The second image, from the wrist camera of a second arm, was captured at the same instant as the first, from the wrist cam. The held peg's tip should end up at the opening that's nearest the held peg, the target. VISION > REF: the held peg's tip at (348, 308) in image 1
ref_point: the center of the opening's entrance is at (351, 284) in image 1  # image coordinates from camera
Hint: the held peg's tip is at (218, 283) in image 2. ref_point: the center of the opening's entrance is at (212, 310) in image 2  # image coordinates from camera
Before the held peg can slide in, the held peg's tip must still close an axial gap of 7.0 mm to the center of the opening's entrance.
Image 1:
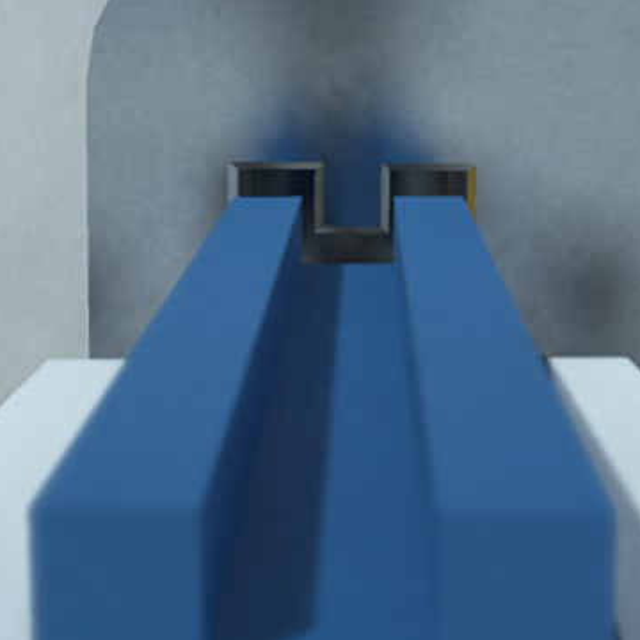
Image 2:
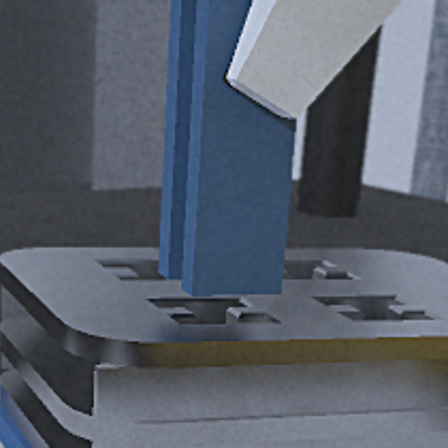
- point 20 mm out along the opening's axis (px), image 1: (353, 330)
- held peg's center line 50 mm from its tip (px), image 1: (339, 472)
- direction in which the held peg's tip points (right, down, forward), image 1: [0.04, -0.10, 0.99]
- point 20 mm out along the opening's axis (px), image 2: (218, 230)
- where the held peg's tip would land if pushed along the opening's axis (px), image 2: (216, 310)
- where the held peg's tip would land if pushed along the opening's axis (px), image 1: (347, 293)

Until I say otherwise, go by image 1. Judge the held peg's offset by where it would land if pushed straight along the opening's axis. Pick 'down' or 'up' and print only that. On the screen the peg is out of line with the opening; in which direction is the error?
down

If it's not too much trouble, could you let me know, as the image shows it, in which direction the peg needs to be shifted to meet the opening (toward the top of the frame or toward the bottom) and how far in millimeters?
Toward the top of the frame, 1.0 mm

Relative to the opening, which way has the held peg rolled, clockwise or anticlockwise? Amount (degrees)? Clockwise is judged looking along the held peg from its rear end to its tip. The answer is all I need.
anticlockwise, 0.9°

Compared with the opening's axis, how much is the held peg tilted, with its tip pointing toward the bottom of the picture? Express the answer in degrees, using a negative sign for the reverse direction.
0.8

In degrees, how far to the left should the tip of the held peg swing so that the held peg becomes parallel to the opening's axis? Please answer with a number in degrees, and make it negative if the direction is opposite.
1.4
